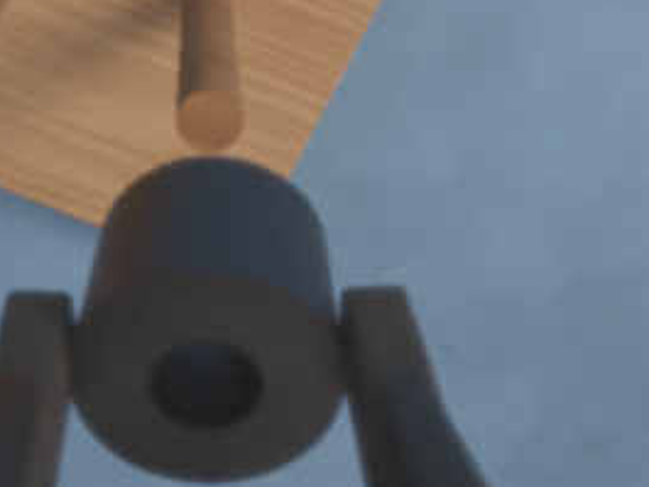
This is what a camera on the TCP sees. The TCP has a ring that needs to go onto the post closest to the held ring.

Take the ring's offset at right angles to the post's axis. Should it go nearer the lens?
No
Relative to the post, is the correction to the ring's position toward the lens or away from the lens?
Away from the lens
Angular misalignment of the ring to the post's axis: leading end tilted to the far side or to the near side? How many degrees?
0°
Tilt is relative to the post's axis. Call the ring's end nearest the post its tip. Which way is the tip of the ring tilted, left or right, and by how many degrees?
Right, 2 degrees
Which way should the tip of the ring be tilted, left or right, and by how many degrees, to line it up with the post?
Left, 2 degrees
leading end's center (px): (212, 256)
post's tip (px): (209, 121)
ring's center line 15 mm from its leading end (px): (208, 346)
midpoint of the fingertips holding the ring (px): (207, 324)
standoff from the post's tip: 35.3 mm
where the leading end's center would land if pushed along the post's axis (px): (208, 114)
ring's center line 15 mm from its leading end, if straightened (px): (215, 346)
